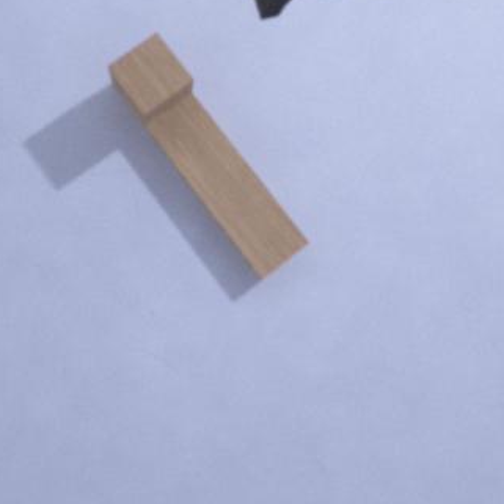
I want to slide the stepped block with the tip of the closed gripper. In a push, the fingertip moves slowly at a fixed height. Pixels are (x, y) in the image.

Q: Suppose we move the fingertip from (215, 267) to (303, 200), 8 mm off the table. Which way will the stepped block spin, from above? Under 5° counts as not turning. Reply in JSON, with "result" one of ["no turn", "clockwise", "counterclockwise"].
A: {"result": "counterclockwise"}
